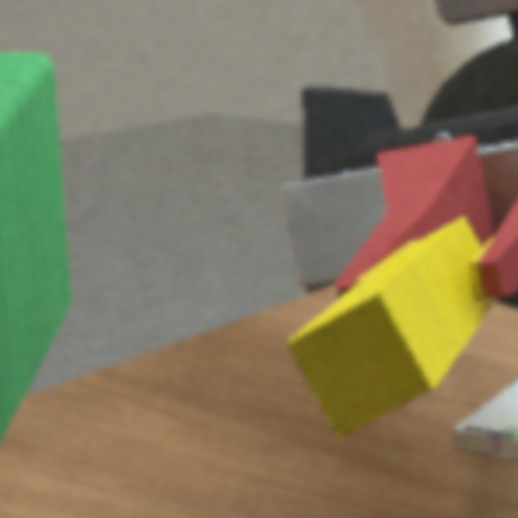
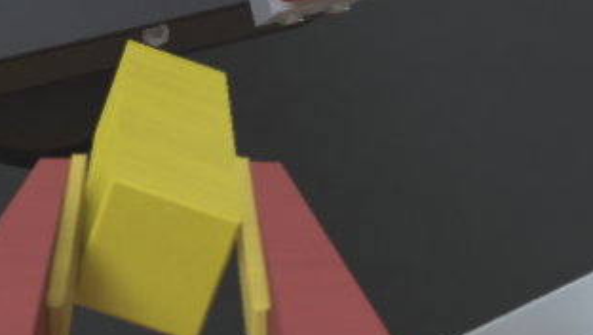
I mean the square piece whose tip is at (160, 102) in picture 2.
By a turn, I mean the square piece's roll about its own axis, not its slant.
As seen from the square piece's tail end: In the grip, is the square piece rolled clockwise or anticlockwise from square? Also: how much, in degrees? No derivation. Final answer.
19° clockwise
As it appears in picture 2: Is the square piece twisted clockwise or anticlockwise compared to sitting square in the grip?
clockwise
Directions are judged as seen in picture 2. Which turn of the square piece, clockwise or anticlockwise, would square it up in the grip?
anticlockwise
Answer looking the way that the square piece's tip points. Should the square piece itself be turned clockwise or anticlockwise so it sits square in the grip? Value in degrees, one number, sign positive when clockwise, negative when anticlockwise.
-19
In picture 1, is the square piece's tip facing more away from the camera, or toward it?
toward
